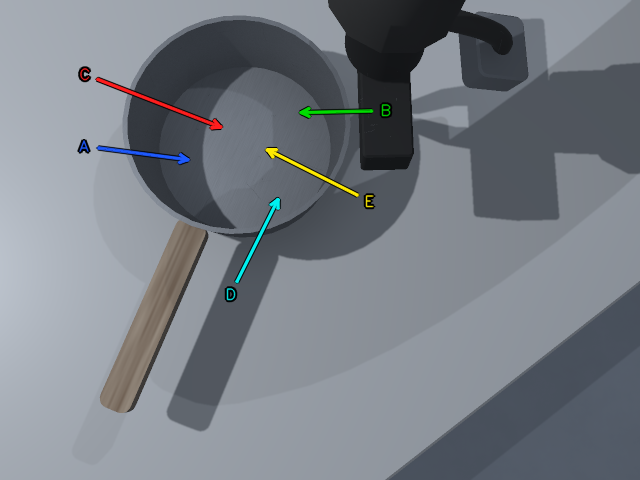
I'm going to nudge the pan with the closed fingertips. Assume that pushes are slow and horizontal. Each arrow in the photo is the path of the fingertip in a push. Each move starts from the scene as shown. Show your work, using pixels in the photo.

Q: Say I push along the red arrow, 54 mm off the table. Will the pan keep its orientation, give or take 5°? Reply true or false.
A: Center of mass: (238, 148)
Path: (97, 79) to (220, 127)
Looking along the push, its line passes 3 mm left of the center of mass.
That leaves almost no lever to turn it.
Answer: true

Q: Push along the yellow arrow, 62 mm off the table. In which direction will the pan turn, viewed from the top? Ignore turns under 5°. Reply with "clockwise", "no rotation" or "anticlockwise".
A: Center of mass: (238, 148)
Path: (357, 195) to (267, 149)
Looking along the push, its line passes 1 mm right of the center of mass.
That leaves almost no lever to turn it.
Answer: no rotation
